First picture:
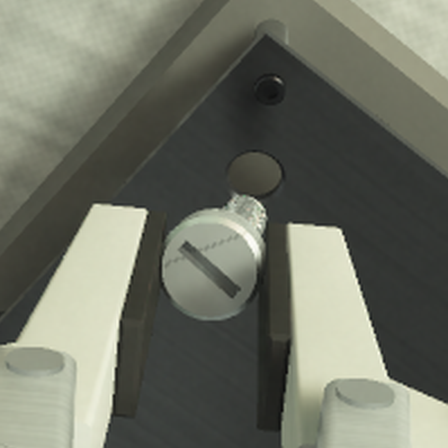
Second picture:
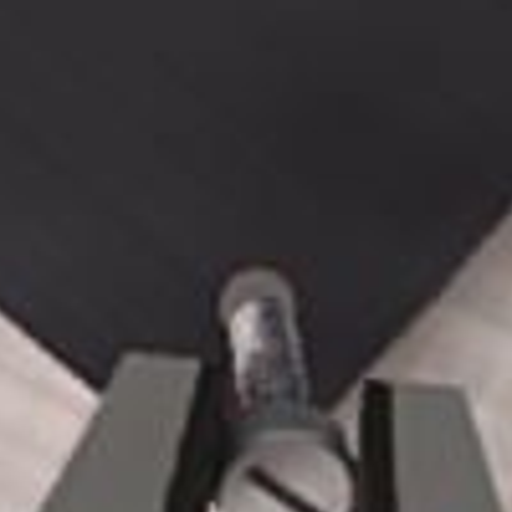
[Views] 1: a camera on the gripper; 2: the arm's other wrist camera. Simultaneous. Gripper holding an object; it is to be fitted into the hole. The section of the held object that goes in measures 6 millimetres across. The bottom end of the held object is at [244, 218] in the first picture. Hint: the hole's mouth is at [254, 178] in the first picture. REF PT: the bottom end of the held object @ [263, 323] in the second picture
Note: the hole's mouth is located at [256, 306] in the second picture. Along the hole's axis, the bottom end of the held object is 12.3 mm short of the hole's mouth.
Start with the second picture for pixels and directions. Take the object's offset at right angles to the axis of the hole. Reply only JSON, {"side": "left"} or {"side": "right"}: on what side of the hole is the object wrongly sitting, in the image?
{"side": "right"}
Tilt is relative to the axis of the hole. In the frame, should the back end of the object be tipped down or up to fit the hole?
up
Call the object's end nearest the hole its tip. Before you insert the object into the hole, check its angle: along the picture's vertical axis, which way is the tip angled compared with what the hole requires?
Up
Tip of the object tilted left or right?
Left
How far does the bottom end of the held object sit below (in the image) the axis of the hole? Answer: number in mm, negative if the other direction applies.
0.5
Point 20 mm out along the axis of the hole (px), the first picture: [251, 251]
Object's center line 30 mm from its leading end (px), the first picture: [212, 264]
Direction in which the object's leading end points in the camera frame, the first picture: [0.10, -0.11, 0.99]
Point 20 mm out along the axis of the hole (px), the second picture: [247, 326]
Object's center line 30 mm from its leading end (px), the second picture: [284, 480]
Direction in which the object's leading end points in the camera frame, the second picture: [-0.10, -0.38, 0.92]
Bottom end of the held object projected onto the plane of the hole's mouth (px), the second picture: [268, 311]
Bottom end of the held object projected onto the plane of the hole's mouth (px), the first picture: [246, 174]
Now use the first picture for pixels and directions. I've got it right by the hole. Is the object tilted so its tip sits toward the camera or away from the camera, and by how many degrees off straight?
Tip away from the camera, 19°
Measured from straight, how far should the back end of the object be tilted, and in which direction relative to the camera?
19°, away from the camera
